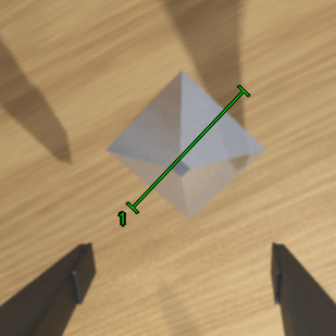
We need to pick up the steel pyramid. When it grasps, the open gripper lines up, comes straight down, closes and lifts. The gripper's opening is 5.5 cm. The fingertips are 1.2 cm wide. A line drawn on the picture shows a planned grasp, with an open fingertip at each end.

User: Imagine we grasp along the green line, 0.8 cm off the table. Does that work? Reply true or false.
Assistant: false
